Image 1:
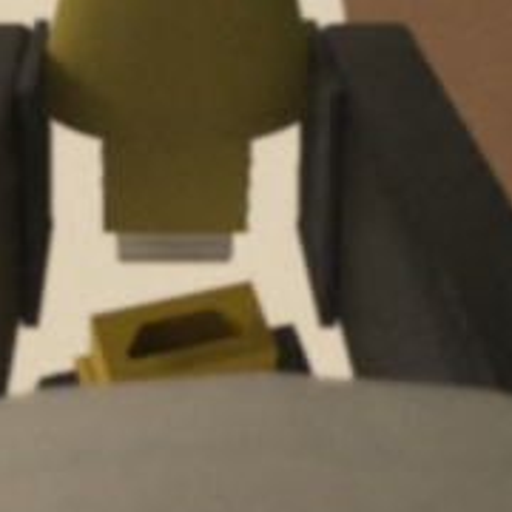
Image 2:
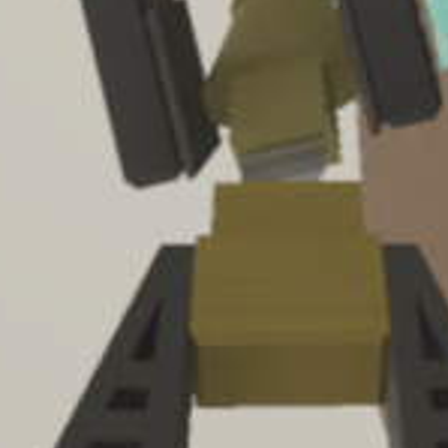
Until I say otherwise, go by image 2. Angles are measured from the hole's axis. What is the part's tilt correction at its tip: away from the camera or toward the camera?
The tip needs 5° away from the camera.

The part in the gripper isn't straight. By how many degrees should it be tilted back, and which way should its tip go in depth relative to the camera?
5°, tip away from the camera

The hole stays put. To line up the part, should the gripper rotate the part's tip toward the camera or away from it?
Rotate the tip 5° away from the camera.

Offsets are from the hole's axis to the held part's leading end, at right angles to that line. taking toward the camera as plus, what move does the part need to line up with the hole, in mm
+4.6 mm

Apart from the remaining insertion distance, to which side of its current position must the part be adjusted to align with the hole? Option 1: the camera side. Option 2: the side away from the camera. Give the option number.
1

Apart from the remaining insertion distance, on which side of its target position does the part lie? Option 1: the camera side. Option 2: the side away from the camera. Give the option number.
2
